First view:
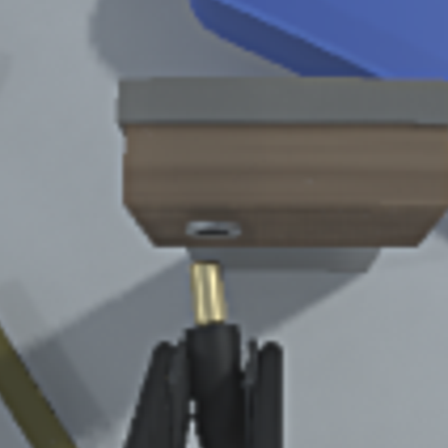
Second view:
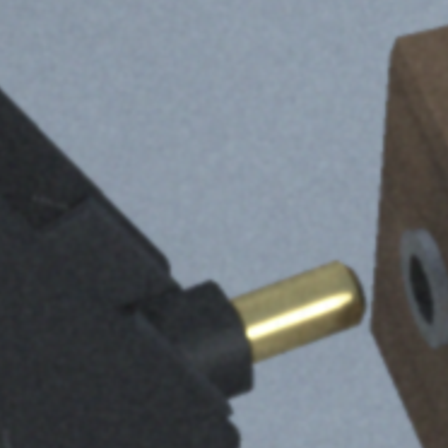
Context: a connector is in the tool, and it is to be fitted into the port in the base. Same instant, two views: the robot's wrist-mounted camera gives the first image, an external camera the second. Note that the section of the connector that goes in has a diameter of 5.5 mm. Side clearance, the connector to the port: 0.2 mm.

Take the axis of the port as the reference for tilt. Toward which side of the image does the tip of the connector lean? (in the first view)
Left
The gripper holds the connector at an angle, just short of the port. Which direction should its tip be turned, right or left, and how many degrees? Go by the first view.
Right, 7 degrees
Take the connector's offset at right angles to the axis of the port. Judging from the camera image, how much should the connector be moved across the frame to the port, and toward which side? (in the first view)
1.4 mm toward the right
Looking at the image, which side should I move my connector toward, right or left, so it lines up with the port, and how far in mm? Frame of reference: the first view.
Right, 1.4 mm
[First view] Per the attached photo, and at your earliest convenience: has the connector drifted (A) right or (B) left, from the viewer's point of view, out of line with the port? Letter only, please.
B
